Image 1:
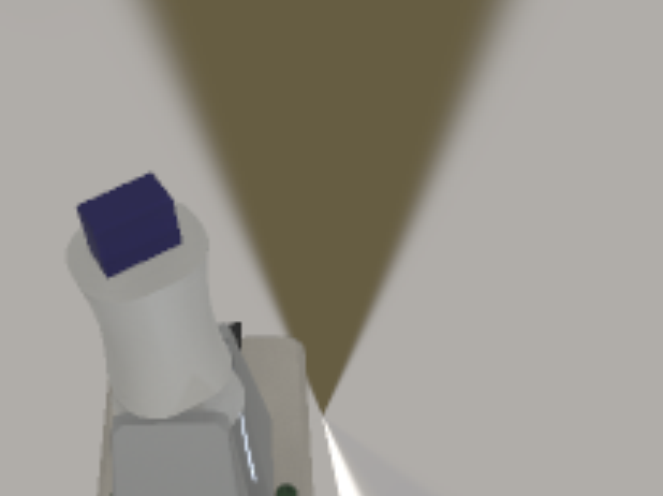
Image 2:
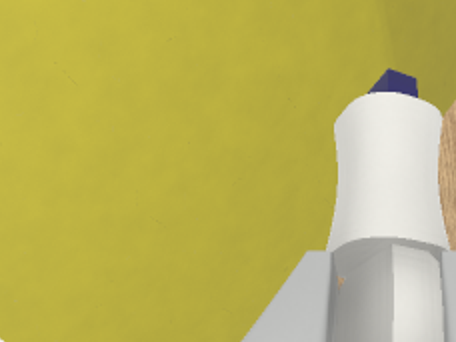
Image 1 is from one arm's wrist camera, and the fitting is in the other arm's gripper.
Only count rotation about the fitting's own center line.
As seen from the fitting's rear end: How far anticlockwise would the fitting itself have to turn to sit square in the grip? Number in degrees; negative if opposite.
+28
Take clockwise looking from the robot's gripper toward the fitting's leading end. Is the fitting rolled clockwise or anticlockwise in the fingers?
clockwise
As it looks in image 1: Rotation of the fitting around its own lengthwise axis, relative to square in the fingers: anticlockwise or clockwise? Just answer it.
anticlockwise
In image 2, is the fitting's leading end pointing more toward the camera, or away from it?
away
